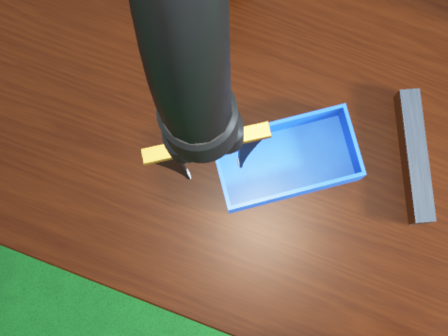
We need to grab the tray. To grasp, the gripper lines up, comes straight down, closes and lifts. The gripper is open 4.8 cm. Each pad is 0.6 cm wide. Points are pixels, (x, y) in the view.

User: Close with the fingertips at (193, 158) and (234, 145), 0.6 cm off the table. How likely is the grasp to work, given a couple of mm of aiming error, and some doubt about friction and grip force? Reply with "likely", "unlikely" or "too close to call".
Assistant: too close to call
